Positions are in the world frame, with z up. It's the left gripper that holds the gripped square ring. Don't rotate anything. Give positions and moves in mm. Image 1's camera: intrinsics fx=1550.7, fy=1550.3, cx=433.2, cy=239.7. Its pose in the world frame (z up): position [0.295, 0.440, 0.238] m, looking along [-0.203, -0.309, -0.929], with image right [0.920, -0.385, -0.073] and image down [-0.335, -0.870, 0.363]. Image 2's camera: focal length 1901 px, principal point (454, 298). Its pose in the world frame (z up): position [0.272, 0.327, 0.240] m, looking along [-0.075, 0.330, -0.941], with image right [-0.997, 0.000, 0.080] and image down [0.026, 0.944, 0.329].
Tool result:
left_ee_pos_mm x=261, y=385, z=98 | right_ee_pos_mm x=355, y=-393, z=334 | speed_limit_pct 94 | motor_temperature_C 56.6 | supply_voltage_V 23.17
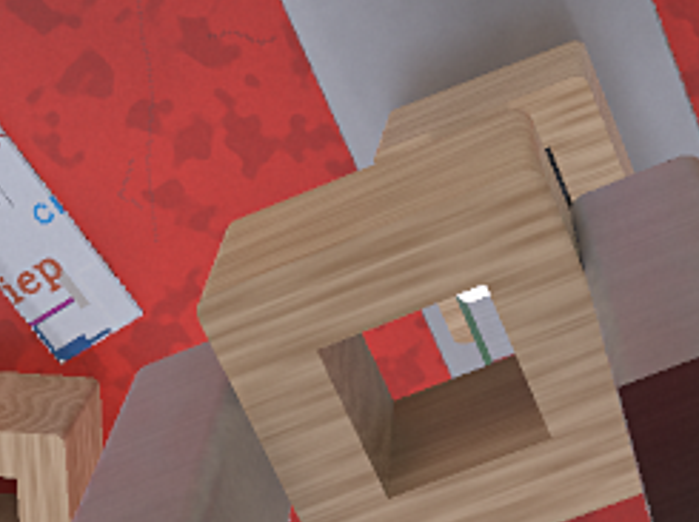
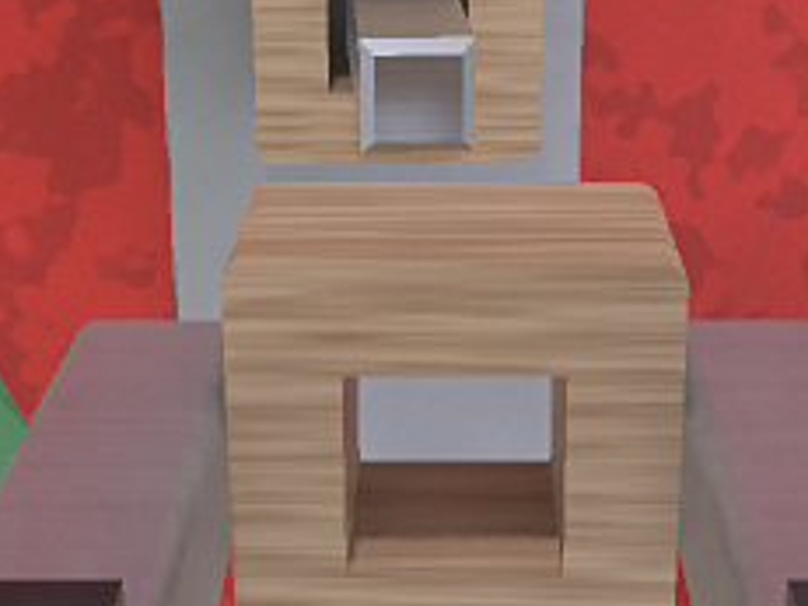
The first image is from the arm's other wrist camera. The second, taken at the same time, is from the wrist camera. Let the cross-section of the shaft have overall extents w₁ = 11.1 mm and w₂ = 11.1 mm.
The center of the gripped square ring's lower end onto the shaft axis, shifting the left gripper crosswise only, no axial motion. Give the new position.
x=262, y=369, z=98

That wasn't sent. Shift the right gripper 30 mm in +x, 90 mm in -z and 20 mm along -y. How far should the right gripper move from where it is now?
x=30, y=-20, z=-90
